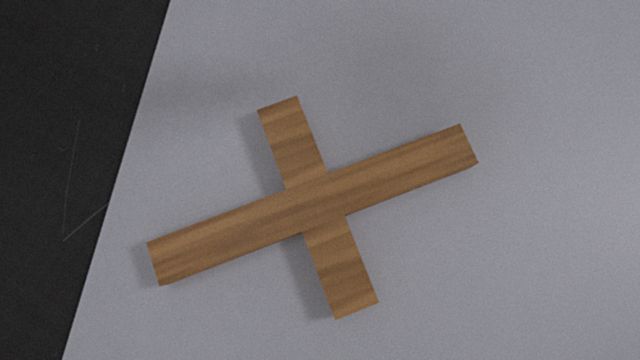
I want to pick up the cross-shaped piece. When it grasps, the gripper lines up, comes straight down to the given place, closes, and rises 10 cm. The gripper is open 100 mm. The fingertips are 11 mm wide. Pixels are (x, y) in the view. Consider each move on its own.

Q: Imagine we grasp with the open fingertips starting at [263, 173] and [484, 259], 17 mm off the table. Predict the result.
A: The fingers miss it, and close on air.

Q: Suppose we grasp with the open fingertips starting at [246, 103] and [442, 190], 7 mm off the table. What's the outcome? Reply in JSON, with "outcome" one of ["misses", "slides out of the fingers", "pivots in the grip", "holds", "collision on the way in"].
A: {"outcome": "holds"}

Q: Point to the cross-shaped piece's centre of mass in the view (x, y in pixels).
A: [315, 203]

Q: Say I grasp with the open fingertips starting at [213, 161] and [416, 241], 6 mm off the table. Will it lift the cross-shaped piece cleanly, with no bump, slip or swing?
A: Yes

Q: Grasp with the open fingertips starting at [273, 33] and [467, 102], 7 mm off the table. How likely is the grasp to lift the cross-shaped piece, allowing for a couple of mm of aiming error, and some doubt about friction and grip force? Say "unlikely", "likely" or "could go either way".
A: unlikely

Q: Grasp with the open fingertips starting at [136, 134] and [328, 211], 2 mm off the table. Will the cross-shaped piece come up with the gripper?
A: No.
